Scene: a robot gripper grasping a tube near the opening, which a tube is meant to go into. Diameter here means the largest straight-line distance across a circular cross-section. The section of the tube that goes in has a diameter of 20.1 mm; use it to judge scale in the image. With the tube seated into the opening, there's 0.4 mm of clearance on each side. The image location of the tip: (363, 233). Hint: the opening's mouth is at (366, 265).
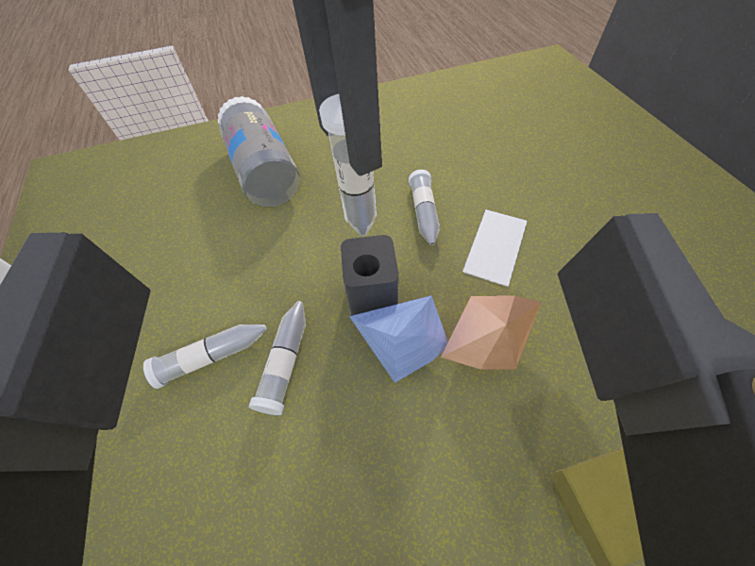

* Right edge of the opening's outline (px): (379, 263)
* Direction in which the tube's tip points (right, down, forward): [0.06, 0.52, 0.86]
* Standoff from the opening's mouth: 38 mm
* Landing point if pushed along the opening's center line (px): (366, 266)
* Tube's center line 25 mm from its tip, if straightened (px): (360, 206)
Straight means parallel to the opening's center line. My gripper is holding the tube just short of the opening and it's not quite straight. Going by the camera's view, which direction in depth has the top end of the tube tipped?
Toward the camera
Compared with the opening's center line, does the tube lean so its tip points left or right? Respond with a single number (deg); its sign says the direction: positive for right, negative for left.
1
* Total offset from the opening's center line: 1 mm
